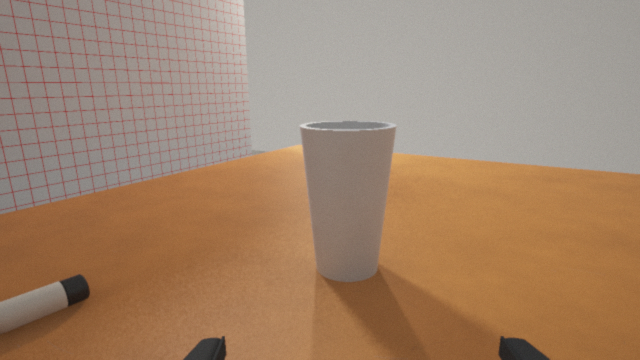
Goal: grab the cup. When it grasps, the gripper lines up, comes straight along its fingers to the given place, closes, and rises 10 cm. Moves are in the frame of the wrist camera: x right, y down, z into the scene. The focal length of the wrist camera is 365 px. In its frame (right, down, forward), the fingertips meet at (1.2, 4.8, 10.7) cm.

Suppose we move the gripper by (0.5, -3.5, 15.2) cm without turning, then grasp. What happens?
It's held firmly, and lifts cleanly.

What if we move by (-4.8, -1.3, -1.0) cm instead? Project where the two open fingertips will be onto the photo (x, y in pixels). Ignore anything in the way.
(34, 312) and (334, 312)

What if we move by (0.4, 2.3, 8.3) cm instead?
(273, 318) and (427, 317)

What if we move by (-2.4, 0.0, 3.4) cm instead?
(186, 305) and (393, 305)
